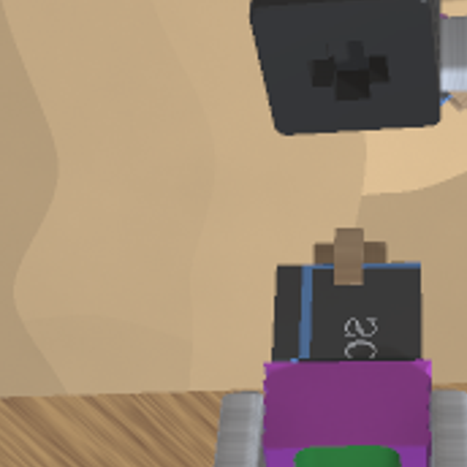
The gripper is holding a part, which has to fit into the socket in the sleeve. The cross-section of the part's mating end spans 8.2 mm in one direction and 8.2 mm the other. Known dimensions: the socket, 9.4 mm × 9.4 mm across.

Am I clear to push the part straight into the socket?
No. Roll the part 4° counterclockwise, as seen from its rear end. Shift the part 1.2 mm left and 7.2 mm closer to the camera. Then guide it straight in.

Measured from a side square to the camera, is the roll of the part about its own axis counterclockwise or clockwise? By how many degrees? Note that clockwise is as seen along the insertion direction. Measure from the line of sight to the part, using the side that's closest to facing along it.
counterclockwise, 3°
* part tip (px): [350, 250]
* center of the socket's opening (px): [348, 71]
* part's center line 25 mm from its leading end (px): [348, 435]
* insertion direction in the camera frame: [0.03, -0.81, 0.58]
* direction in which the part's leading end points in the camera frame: [0.01, -0.81, 0.58]
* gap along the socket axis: 21.5 mm
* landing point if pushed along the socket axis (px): [356, 115]
